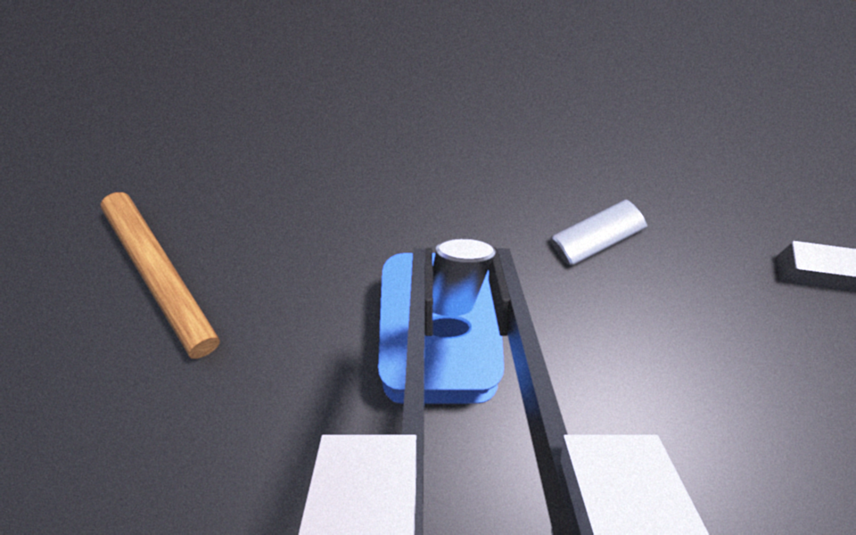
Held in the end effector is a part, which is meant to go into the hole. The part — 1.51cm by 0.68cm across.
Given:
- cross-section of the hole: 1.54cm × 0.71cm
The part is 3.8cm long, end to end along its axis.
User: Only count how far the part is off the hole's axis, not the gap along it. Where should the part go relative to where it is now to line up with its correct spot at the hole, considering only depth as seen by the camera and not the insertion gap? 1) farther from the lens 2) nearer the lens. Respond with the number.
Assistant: 1
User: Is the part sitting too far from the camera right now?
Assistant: No
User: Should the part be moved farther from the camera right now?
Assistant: Yes
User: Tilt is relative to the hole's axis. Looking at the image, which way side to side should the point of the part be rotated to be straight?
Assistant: Right
